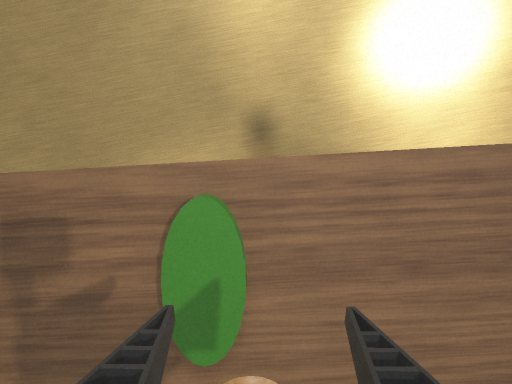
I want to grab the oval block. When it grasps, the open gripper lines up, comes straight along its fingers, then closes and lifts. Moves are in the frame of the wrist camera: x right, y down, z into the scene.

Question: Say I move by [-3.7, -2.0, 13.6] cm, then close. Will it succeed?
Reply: Yes.

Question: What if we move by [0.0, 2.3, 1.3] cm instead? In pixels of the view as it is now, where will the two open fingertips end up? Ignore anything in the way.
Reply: [181, 359] and [337, 360]

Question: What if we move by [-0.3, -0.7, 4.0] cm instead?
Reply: [186, 273] and [320, 273]

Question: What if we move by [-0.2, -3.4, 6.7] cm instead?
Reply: [195, 214] and [312, 215]

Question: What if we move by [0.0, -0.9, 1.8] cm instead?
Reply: [183, 278] and [335, 279]

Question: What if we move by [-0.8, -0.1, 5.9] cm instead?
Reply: [182, 275] and [303, 276]

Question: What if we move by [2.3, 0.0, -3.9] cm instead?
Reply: [228, 358] and [463, 360]

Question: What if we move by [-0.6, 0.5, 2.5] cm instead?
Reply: [173, 307] and [319, 308]
